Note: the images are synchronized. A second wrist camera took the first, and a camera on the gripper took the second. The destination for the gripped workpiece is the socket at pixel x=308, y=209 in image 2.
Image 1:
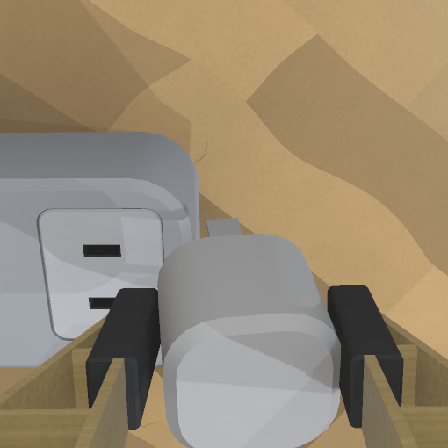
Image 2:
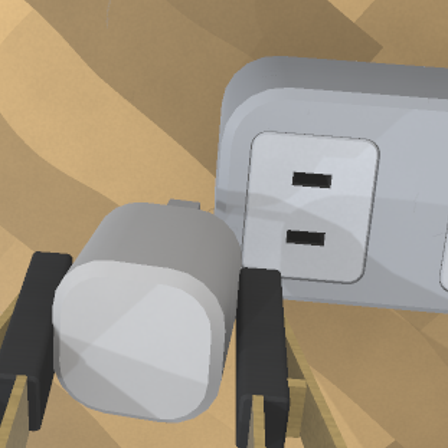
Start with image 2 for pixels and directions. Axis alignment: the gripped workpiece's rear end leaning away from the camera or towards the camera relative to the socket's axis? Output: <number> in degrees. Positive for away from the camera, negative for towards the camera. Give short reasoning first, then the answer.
Tip at (183, 232)
30 mm back along its center line: (154, 299)
If it were straight, that would be at (175, 304)
The difference has a component of 5.8 px towards the camera
At about 5.23 px/mm, that's 5.8 / 5.23 = 1.1 mm
Its rear end leans asin(1.1 / 30) = 2° that way, so its tip points away from the camera
So: -2

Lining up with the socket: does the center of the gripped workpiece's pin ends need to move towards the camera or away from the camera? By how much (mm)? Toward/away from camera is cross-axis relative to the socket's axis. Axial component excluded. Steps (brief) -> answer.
Image 2: tip at (183, 232), socket at (308, 209)
Image 1: tip at (222, 248), socket at (104, 277)
Let g be the gap along the axis, d the offset away from image 2's camera, and s the offset to the right in image 2
s ≈ -25.7 mm
In image 2 it looks -0.8 mm out along the axis: 0.4 g + 0.9 d + 0.16 s = -0.8
In image 1 it looks -12.5 mm out along the axis: 0.52 g - 0.76 d + 0.39 s = -12.5
Solving: g = 0.4 mm, d = 3.5 mm
So: 3.5 mm towards

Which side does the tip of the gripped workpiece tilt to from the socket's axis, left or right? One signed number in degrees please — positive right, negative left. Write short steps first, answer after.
Tip at (183, 232)
30 mm back along its center line: (154, 299)
If it were straight, that would be at (175, 304)
The difference has a component of 20.4 px left
At about 5.77 px/mm, that's 20.4 / 5.77 = 3.5 mm
Its rear end leans asin(3.5 / 30) = 7° that way, so its tip points right
So: 7

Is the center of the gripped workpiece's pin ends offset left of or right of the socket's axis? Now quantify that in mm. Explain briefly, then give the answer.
Tip at (183, 232), socket at (308, 209)
Gap along the axis ≈ 0.6 mm
Pushed straight in, it lands at (183, 230)
Its miss has a component of 126.1 px left
Scale that way ≈ 4.91 px/mm
Offset = 126.1 / 4.91 = 25.7 mm
So: 25.7 mm left
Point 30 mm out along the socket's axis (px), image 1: (78, 362)
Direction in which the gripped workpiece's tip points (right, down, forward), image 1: [-0.11, -0.48, 0.87]
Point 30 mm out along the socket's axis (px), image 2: (325, 278)
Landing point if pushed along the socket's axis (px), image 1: (222, 247)
